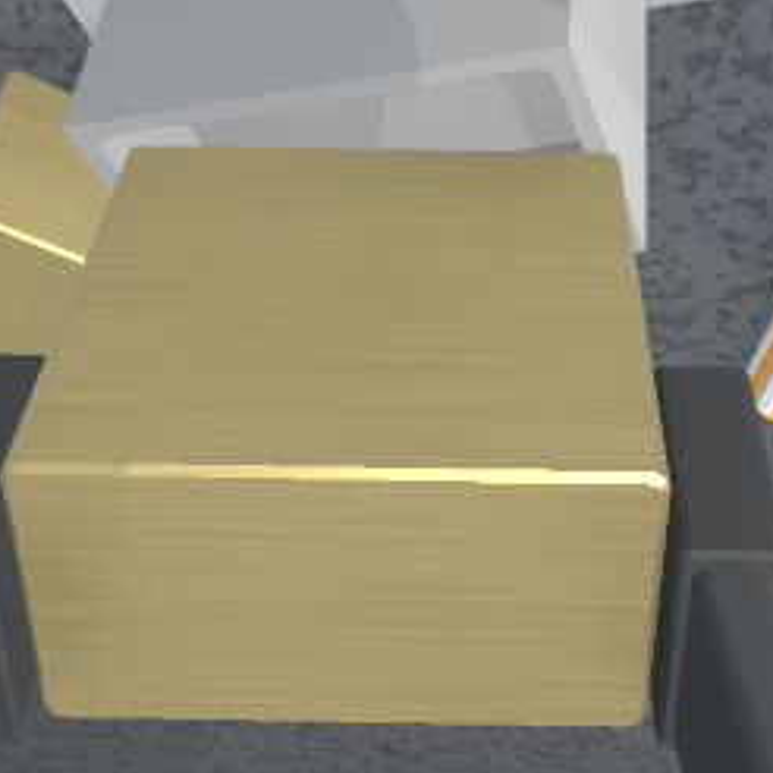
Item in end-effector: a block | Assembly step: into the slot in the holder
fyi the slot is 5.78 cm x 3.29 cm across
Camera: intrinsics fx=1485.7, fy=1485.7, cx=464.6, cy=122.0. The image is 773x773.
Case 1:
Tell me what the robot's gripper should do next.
Tilt the block's back end 19 deg away from the camera, pivoting on its leading end. Twist it 18 deg counterclockwise, as seen from its back end. Move the block 3.1 mm left and 1.0 mm towards the camera. Then push it straight in.
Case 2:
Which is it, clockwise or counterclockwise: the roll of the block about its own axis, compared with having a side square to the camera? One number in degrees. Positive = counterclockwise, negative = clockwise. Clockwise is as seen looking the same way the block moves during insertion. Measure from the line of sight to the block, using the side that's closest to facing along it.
6
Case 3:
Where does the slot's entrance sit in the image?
(361, 190)
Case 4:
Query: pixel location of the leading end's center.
(376, 260)
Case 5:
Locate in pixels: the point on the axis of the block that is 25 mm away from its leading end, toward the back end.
(361, 396)
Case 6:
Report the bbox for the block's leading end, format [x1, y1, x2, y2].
[133, 147, 615, 364]
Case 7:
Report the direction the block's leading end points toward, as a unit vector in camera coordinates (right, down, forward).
[0.01, -0.50, 0.87]
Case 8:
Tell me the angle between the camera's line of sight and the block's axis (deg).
35
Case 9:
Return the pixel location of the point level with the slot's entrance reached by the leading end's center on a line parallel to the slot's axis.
(385, 199)
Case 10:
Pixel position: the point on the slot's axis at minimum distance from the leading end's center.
(351, 251)
